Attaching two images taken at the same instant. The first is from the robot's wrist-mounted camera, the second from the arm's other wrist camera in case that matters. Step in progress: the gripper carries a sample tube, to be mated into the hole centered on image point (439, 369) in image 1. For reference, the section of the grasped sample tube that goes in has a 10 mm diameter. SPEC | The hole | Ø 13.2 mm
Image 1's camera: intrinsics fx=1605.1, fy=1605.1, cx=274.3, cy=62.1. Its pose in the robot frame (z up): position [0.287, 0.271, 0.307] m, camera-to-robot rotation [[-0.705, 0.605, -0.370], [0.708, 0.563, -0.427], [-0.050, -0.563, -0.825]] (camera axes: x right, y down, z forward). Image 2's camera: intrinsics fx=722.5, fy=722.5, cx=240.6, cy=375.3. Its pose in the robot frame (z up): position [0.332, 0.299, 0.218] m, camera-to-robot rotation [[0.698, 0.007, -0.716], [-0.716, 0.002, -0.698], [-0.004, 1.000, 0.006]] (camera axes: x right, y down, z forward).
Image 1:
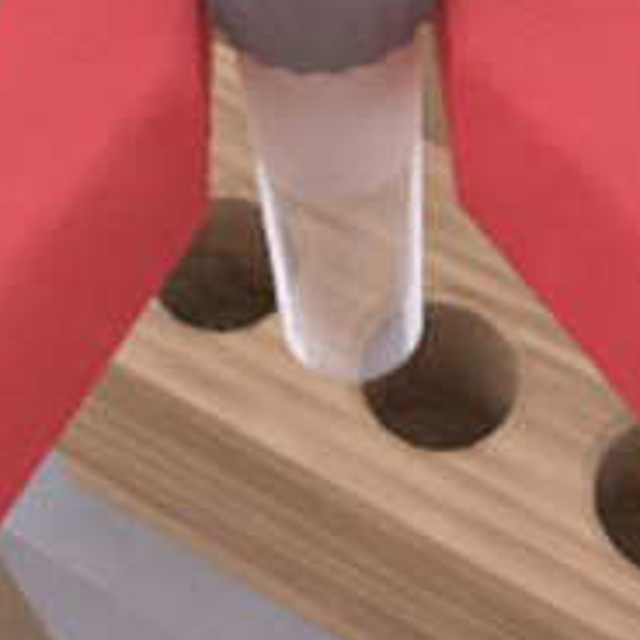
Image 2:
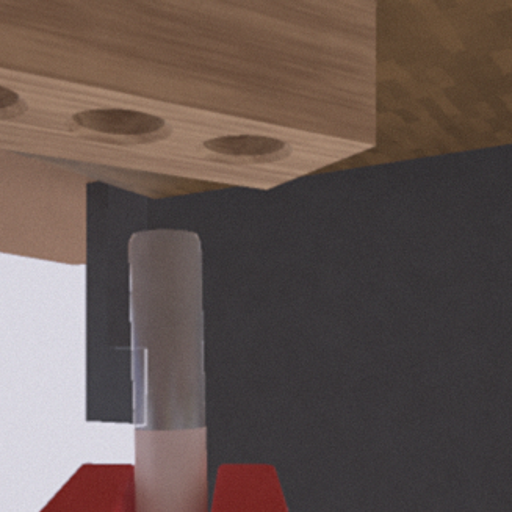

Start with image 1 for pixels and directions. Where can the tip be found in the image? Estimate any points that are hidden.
[352, 322]
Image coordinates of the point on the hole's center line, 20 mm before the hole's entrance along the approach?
[449, 256]
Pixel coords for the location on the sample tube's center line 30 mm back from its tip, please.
[332, 96]
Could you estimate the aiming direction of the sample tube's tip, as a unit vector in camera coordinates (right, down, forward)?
[0.08, 0.57, 0.82]
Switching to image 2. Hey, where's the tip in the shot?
[164, 235]
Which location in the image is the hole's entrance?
[119, 128]
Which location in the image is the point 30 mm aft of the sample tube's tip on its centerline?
[170, 449]
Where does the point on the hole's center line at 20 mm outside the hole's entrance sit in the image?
[118, 266]
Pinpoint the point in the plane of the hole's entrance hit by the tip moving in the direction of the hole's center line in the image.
[165, 120]
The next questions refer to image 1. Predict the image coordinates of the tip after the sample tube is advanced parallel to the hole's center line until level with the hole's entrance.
[354, 408]
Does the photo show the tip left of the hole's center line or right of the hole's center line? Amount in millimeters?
Left, 6.8 mm
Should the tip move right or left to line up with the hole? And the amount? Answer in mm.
Right, 6.8 mm
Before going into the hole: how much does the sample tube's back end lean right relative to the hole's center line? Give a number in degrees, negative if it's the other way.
-2
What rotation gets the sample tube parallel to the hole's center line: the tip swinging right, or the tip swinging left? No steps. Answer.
Left
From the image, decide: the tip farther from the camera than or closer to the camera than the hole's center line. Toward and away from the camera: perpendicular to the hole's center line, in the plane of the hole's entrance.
Closer
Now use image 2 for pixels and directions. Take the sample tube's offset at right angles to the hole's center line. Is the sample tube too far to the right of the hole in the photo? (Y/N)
Y
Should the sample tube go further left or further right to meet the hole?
left
